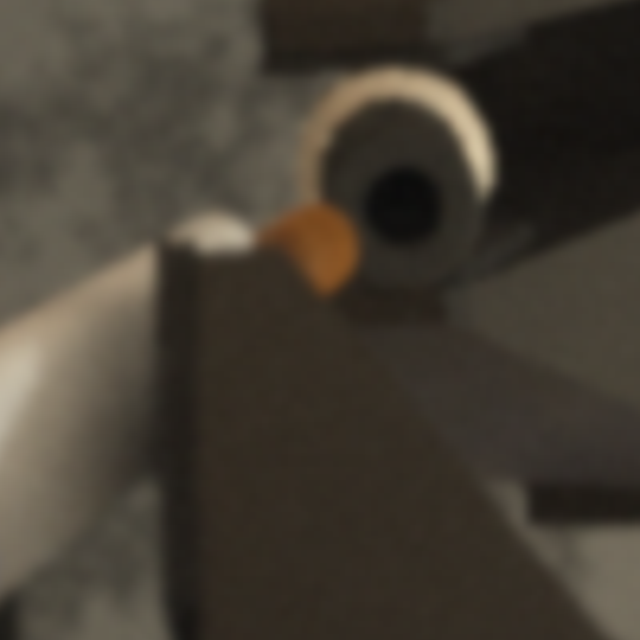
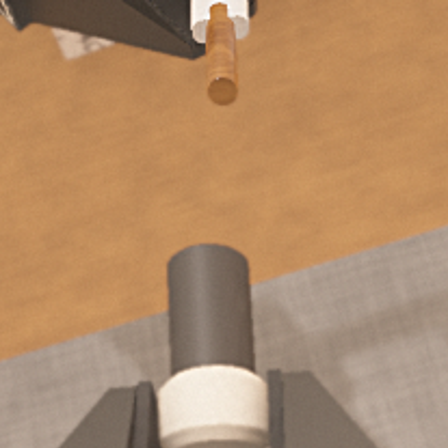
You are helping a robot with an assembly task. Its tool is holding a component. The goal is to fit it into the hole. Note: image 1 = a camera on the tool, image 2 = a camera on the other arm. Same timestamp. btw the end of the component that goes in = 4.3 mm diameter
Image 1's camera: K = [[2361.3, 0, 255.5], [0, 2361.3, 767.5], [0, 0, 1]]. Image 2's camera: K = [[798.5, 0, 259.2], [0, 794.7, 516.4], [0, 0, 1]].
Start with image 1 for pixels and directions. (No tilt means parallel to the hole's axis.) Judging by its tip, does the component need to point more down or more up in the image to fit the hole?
down
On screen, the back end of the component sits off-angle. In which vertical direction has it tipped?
Down
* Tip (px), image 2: (222, 91)
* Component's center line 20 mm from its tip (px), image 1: (182, 337)
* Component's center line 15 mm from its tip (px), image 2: (220, 27)
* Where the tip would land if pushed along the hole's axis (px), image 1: (315, 172)
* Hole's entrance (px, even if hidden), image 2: (207, 264)
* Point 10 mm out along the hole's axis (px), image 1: (408, 232)
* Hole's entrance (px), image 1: (401, 207)
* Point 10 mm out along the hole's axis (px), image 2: (204, 191)
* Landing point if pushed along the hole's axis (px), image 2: (233, 282)
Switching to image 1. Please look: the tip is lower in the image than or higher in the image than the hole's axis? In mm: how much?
2.0 mm higher
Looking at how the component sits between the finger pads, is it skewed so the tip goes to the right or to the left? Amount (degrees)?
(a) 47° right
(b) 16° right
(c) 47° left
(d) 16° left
b
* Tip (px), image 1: (315, 246)
